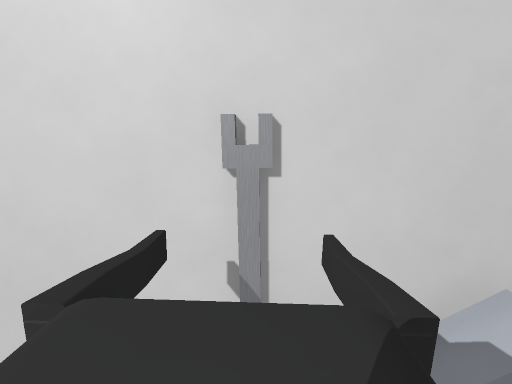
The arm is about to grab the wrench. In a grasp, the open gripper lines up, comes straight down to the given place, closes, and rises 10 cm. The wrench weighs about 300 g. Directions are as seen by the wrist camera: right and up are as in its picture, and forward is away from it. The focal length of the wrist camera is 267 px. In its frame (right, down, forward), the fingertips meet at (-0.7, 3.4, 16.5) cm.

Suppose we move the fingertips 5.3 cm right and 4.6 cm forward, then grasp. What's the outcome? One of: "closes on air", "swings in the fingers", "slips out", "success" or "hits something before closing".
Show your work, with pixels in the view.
Open fingertips: (253, 233) and (375, 237)
Their height above the table: 0.4 cm
Way in: a finger hits the wrench at (245, 247).
Answer: hits something before closing
